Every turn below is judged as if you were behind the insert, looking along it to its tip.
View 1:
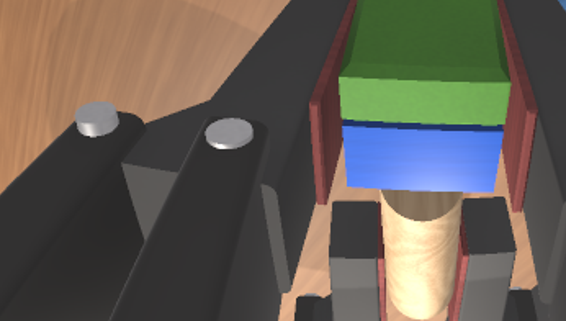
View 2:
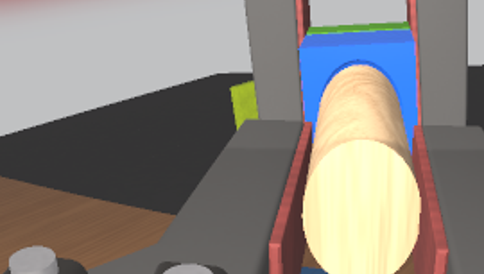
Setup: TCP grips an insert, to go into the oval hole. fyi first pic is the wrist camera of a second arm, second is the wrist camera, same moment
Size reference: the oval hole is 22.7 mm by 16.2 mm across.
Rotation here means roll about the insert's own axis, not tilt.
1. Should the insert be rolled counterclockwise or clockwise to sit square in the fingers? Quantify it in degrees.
0.9° clockwise
